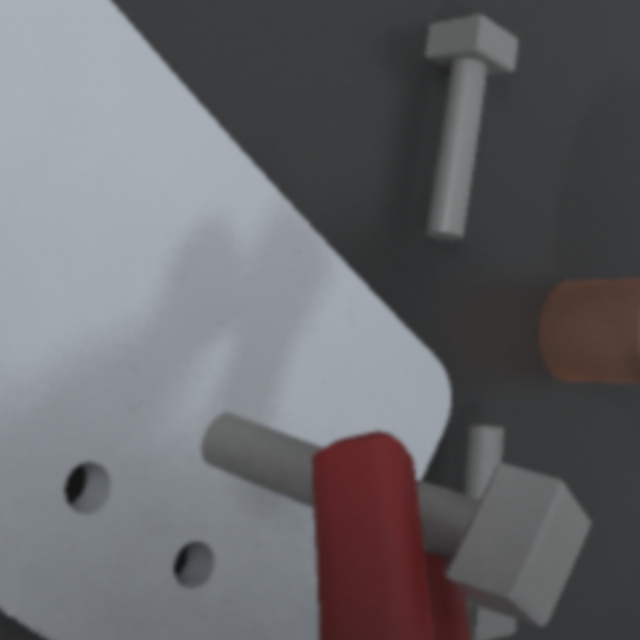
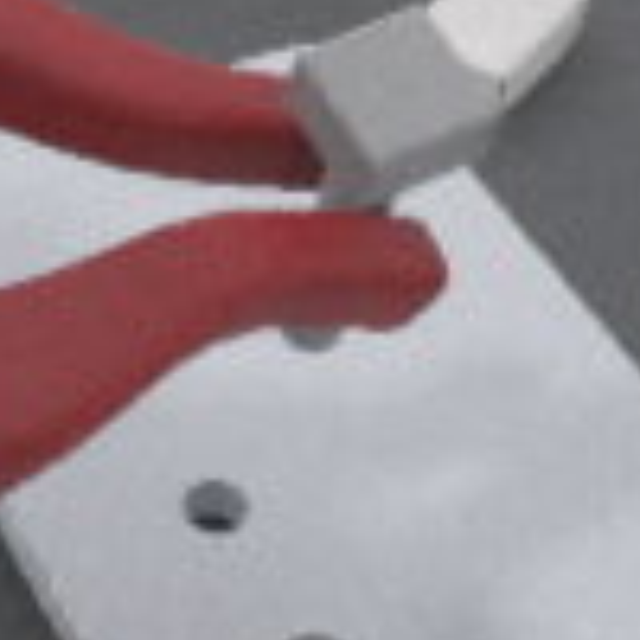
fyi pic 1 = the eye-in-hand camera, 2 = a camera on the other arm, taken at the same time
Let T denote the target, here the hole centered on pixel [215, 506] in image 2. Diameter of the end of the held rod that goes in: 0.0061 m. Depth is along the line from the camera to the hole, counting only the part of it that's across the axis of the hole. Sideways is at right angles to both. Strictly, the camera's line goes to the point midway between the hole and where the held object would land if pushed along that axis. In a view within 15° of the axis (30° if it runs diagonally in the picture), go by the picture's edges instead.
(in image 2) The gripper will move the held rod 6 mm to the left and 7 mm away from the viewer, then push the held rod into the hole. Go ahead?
No. That move goes the wrong way. Swing the held rod's tail end 5.4° to the left and 15.0° away from the viewer, pivoting on its tip. Shift the held rod 6 mm to the left and 7 mm toward the viewer. Then slide it straight in.
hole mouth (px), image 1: (88, 488)
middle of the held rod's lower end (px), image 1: (221, 439)
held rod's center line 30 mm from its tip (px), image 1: (482, 535)
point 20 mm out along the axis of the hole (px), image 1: (201, 523)
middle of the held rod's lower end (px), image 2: (310, 323)
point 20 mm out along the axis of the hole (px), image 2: (233, 357)
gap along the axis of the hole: 19 mm
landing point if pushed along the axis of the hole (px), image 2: (289, 461)
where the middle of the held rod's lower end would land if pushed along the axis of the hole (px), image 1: (115, 416)
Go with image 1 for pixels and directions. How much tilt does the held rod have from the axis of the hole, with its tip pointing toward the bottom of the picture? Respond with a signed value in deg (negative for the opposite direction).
-8.7
